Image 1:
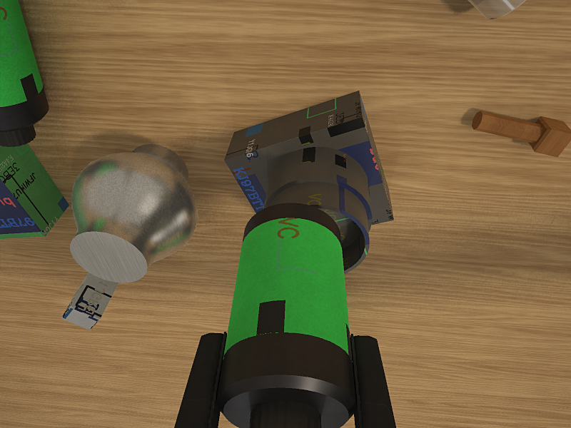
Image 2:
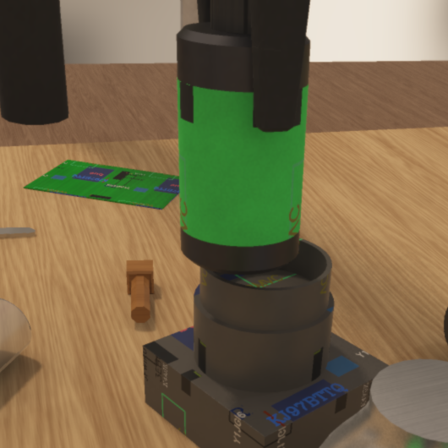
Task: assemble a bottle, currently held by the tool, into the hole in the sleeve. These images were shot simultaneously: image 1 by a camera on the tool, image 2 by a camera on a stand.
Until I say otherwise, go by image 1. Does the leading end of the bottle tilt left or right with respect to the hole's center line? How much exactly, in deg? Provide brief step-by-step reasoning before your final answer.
Leading end at (292, 235)
50 mm back along its center line: (287, 365)
If it were straight, that would be at (278, 364)
The difference has a component of 9.2 px right
At about 3.65 px/mm, that's 9.2 / 3.65 = 2.5 mm
Its back end leans asin(2.5 / 50) = 3° that way, so its leading end points left
Final answer: 3 degrees left

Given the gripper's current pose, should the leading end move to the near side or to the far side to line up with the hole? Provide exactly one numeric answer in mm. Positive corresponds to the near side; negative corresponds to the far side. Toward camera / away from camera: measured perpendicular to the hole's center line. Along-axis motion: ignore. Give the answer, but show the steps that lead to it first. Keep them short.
Image 1: leading end at (292, 235), hole at (315, 244)
Image 2: leading end at (239, 253), hole at (266, 259)
Let g be the gap along the axis, d the offset away from image 1's camera, and s the offset to the right in image 1
s ≈ -9.2 mm
In image 1 it looks -3.0 mm out along the axis: 0.72 g + 0.69 d + 0.03 s = -3.0
In image 2 it looks -8.0 mm across the axis (right is positive): 0.94 d - 0.33 s = -8.0
Solving: g = 7.5 mm, d = -11.7 mm
Final answer: -11.7
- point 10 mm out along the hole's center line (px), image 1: (314, 263)
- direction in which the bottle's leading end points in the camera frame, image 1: [0.04, -0.67, 0.74]
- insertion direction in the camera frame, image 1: [0.09, -0.67, 0.74]
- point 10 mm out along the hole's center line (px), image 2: (267, 230)
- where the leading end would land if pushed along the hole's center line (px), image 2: (239, 275)
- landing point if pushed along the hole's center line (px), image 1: (293, 221)
